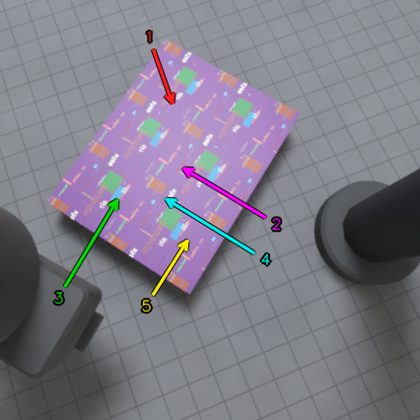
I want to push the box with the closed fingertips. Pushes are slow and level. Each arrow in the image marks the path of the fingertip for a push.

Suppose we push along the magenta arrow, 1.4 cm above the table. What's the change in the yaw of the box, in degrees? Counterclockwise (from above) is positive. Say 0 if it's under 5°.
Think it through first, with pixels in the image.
The push goes from (264, 217) to (184, 168).
In the image, it goes mostly left.
The center of mass is at (177, 163).
The push's line passes through the center of mass.
Pushing left, through the center of mass, slides it with almost no turn.
Answer: 0
